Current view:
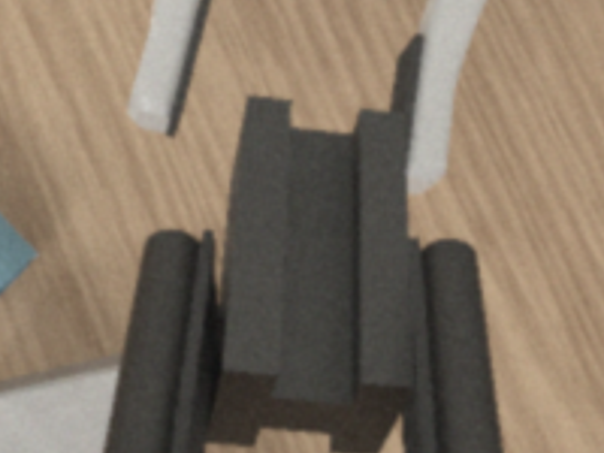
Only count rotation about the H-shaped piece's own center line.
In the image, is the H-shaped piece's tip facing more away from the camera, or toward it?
away

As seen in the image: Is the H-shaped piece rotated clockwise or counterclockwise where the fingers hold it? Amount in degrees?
8.1° clockwise
